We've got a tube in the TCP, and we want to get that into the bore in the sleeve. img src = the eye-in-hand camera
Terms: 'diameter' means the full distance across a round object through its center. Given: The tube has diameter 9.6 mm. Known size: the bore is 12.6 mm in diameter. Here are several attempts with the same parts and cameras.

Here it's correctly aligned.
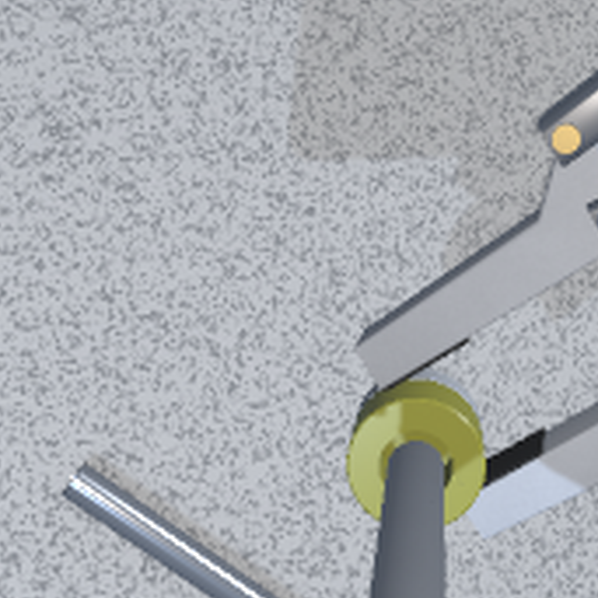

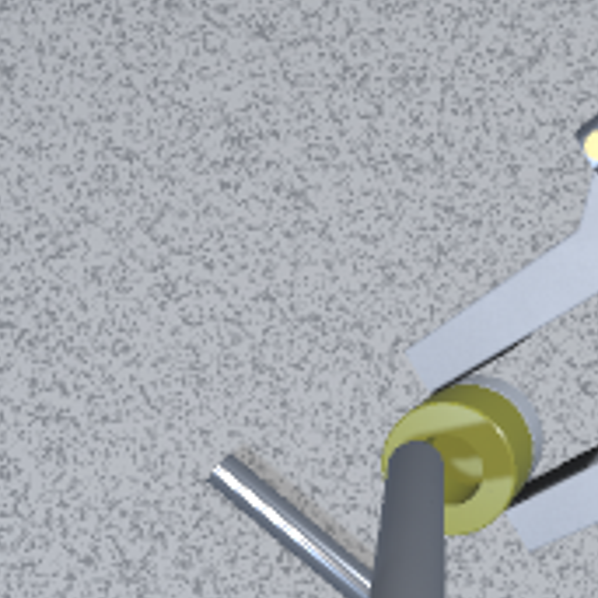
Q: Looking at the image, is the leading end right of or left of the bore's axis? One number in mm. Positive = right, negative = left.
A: -4.7
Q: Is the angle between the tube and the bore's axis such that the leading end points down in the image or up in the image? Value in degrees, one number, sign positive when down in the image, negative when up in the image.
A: -1
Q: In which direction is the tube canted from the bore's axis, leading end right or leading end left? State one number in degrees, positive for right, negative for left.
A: -15
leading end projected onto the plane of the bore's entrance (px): (420, 464)
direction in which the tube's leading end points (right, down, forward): [0.01, -0.28, 0.96]

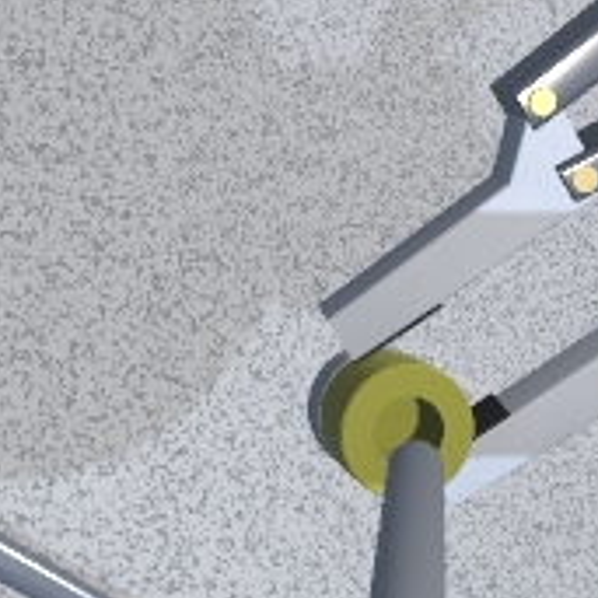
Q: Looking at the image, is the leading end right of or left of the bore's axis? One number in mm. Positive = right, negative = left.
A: 0.7
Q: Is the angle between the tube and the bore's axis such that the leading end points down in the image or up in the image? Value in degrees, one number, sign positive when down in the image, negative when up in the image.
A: -2
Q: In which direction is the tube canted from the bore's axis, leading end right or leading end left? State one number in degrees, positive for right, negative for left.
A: 19
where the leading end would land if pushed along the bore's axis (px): (412, 465)
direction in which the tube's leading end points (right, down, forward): [0.01, -0.28, 0.96]

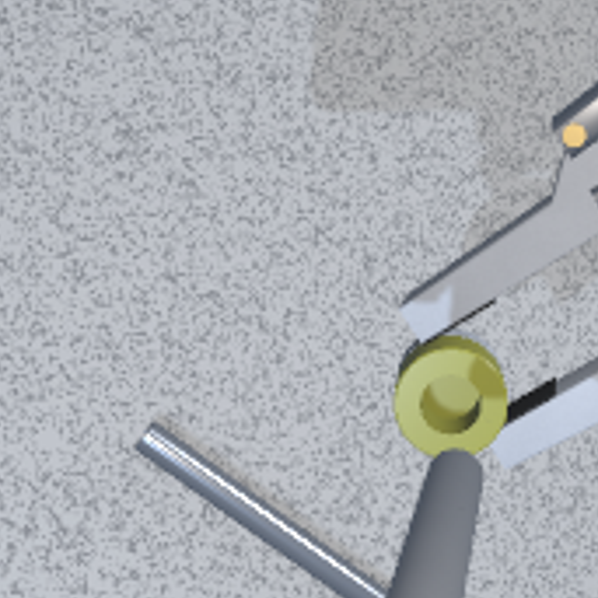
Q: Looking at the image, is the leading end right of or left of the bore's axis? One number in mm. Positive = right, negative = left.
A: 0.4
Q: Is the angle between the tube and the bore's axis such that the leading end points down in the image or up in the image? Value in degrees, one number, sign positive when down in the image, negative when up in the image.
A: 0
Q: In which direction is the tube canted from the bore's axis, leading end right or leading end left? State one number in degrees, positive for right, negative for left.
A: 5
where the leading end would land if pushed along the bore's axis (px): (452, 406)
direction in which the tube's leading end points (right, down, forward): [0.09, -0.26, 0.96]
